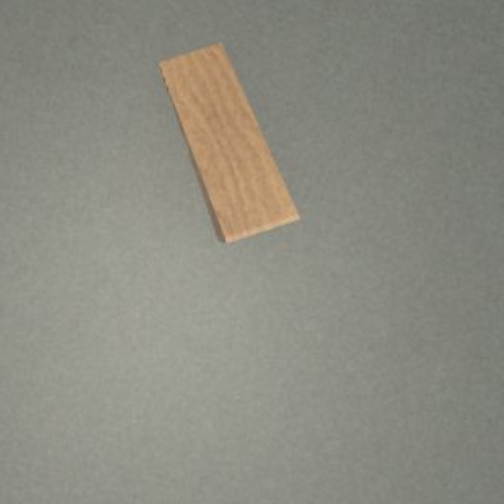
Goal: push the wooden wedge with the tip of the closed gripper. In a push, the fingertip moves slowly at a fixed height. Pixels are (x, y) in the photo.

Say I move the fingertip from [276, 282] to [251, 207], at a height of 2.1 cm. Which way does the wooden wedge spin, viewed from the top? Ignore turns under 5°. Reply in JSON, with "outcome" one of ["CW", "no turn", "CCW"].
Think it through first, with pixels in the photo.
In the photo, it goes mostly up.
The center of mass is at [230, 162]. Projected to the push's height, it's at [234, 159].
The push's line passes through the center of mass.
Pushing up, through the center of mass, slides it with almost no turn.
Answer: {"outcome": "no turn"}
